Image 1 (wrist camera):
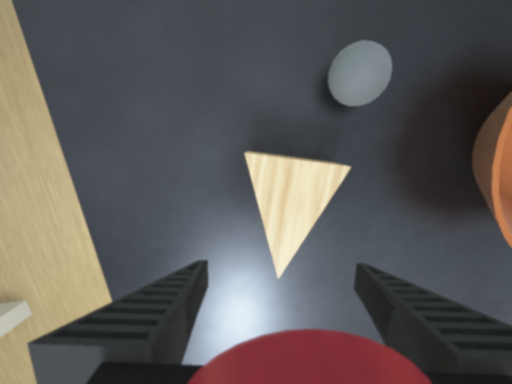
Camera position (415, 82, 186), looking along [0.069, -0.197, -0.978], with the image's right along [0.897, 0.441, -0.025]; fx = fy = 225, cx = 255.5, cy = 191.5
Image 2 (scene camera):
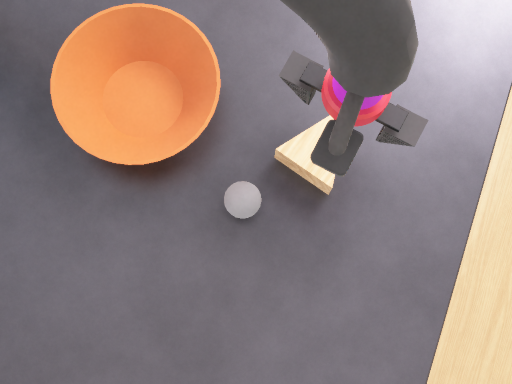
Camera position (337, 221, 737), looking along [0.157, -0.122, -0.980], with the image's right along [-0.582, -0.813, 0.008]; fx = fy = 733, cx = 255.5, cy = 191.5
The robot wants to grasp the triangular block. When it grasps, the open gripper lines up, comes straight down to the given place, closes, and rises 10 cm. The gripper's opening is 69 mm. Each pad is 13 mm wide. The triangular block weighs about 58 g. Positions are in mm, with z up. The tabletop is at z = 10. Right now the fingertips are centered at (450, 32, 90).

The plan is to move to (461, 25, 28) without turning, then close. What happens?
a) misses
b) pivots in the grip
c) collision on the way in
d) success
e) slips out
d
